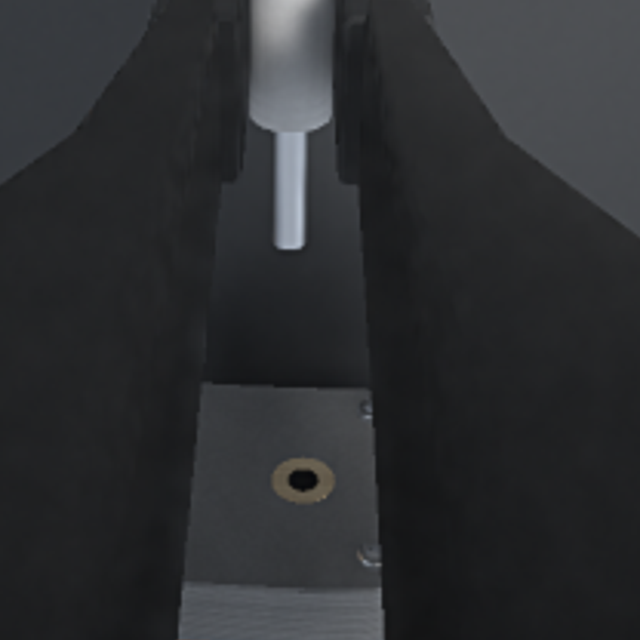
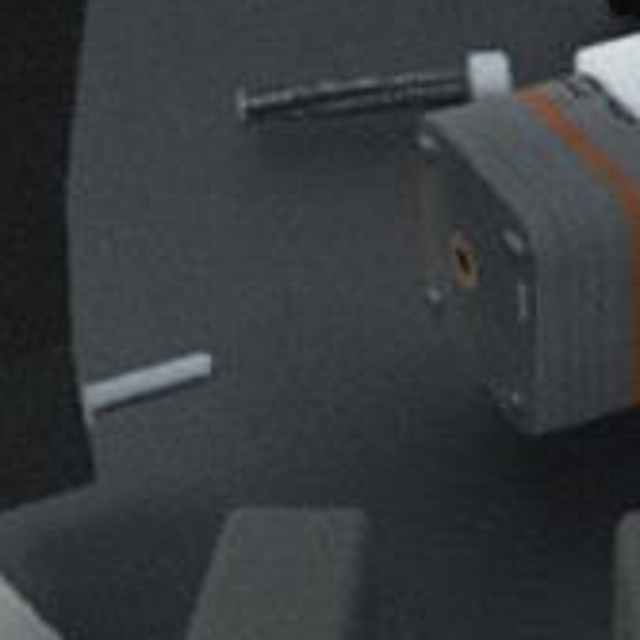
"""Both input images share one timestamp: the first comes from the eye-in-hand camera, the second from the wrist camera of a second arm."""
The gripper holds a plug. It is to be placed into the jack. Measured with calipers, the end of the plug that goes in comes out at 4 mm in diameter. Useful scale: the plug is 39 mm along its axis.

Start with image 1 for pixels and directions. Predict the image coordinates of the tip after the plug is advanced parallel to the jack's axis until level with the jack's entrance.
[284, 463]
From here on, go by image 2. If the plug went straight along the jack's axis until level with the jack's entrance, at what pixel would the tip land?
[472, 287]
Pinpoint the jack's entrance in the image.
[463, 261]
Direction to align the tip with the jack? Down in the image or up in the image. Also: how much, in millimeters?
up, 3.9 mm
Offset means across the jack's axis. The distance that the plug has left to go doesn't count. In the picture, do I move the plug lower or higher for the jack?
Move it higher in the picture.
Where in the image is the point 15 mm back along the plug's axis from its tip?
[105, 396]
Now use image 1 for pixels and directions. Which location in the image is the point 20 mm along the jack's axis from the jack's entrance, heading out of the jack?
[306, 378]
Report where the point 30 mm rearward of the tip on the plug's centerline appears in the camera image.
[292, 11]
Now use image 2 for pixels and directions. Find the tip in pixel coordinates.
[210, 365]
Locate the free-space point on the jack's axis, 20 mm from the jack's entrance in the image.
[333, 299]
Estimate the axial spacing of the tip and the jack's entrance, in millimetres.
39.3 mm
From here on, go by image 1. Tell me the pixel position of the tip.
[288, 243]
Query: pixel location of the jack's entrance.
[303, 480]
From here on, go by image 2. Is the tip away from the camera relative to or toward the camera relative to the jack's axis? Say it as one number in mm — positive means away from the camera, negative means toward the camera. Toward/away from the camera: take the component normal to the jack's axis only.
-0.3
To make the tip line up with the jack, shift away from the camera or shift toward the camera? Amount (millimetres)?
away, 0.3 mm
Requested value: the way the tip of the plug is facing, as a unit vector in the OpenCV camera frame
[0.91, -0.28, 0.31]
